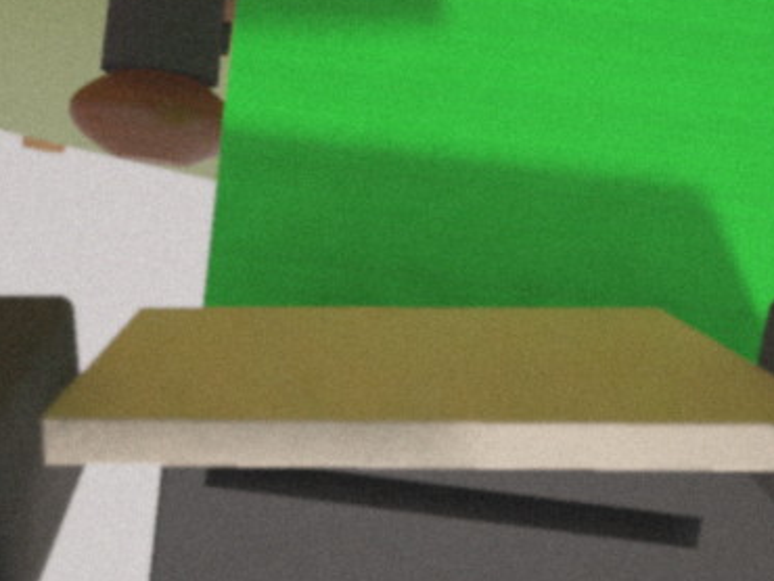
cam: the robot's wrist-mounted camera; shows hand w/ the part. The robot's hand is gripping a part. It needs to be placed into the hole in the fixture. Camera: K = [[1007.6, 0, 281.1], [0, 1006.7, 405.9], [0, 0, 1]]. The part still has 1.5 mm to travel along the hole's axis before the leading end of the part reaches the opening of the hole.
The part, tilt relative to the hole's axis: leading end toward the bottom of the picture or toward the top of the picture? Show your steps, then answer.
Leading end at (397, 323)
30 mm back along its center line: (419, 385)
If it were straight, that would be at (424, 342)
The difference has a component of 43.0 px toward the bottom of the picture
At about 10.15 px/mm, that's 43.0 / 10.15 = 4.2 mm
Its back end leans asin(4.2 / 30) = 8° that way, so its leading end points toward the top of the picture
Answer: Up

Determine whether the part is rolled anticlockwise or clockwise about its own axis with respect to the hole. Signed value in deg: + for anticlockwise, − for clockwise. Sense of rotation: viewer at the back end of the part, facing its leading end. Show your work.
Across its leading end, its midline runs from (142, 322) to (657, 323)
Matched to the hole, that would run from (142, 291) to (651, 355)
So it's rolled about 7° anticlockwise
Answer: 7

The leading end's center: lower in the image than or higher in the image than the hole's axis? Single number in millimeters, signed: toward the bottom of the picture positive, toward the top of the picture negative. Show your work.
Leading end at (397, 323), hole at (452, 501)
Gap along the axis ≈ 1.5 mm
Pushed straight in, it lands at (396, 322)
Its miss has a component of 179.3 px toward the top of the picture
Scale that way ≈ 7.59 px/mm
Offset = 179.3 / 7.59 = 23.6 mm
Answer: -23.6
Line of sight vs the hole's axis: 16°
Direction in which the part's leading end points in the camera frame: [0.04, -0.28, 0.96]
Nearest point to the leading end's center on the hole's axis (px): (453, 504)
